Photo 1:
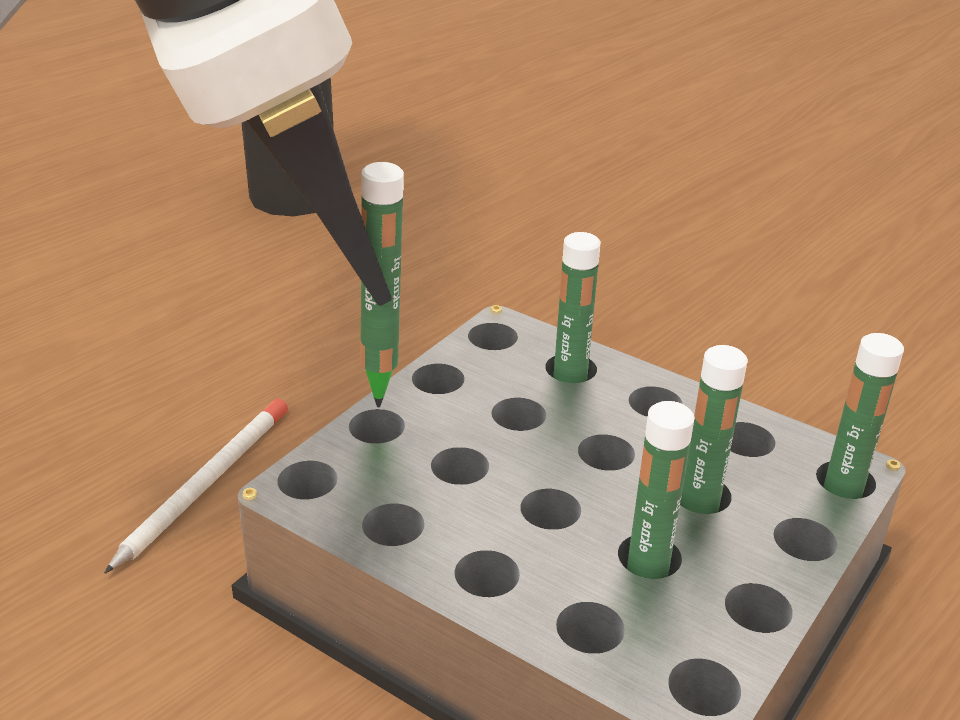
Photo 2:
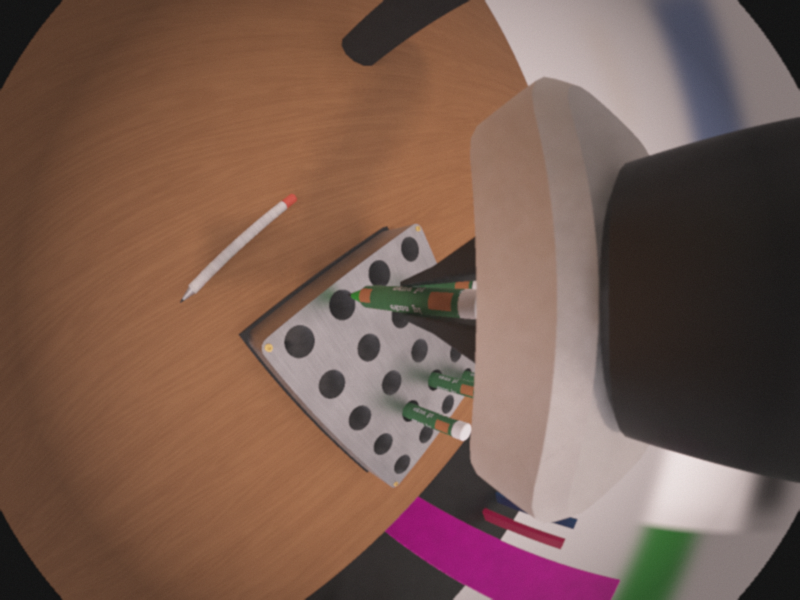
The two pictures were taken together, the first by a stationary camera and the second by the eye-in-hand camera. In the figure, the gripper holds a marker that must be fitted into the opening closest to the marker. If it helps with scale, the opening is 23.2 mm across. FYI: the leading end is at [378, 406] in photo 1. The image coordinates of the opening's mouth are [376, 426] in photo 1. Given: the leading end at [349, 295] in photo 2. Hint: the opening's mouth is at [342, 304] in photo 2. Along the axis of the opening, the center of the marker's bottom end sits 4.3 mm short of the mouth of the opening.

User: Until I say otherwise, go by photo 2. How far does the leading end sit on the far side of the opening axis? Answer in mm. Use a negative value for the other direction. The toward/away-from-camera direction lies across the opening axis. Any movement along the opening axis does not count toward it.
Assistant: 3
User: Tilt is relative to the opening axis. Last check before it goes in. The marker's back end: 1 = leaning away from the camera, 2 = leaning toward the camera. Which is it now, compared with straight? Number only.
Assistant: 1
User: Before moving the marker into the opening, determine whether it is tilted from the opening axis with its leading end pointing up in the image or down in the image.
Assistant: Up
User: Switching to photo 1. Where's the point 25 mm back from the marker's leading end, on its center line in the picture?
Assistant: [379, 357]
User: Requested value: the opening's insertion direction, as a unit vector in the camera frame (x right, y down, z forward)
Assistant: [-0.03, 0.82, 0.57]
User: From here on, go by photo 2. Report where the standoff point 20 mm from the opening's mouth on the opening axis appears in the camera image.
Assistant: [357, 306]
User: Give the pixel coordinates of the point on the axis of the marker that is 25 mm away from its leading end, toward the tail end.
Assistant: [370, 296]
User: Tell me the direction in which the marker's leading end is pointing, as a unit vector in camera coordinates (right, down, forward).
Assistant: [-0.70, -0.06, 0.71]
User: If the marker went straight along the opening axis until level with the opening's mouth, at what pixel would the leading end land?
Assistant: [346, 295]
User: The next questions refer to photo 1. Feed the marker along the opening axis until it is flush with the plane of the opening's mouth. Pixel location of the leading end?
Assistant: [378, 414]
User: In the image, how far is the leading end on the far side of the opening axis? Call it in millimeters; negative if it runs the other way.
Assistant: 8
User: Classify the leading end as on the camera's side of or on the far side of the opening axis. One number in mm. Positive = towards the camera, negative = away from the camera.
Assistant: -8
